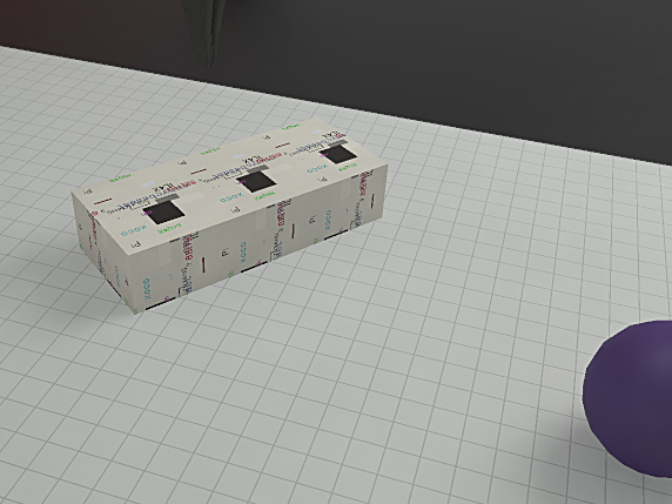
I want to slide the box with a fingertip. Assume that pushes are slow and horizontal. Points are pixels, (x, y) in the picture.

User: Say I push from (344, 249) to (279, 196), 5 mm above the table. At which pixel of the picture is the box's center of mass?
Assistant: (236, 204)

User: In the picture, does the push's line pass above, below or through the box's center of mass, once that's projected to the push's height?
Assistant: Above it

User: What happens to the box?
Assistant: It slides, and turns counterclockwise by about 30° (seen from above).
